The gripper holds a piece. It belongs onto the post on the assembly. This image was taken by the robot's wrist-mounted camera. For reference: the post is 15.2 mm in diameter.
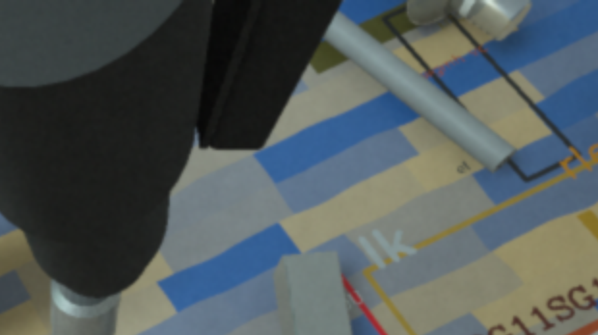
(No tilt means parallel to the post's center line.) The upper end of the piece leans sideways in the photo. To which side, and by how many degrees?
Left, 6°
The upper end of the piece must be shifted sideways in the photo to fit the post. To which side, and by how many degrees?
Right, 6°
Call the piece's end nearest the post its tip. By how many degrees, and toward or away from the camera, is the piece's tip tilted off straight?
16 degrees, away from the camera.
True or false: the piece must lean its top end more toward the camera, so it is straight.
False
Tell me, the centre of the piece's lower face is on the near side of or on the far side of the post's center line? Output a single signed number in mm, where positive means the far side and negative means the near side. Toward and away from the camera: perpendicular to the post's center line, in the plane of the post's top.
0
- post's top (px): (86, 281)
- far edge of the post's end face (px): (88, 257)
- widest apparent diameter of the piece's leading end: 107 px
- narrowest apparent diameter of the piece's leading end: 97 px
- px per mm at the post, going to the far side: 4.1
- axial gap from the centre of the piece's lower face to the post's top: 11 mm
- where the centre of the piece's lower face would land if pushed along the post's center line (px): (97, 281)
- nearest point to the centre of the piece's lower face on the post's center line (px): (88, 248)
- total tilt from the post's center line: 17°
